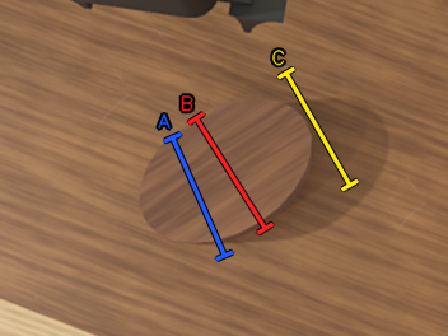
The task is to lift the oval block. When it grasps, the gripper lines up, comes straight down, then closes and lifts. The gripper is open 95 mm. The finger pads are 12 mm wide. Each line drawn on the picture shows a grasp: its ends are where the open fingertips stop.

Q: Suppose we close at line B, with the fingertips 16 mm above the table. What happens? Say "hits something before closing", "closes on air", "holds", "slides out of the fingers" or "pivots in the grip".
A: holds
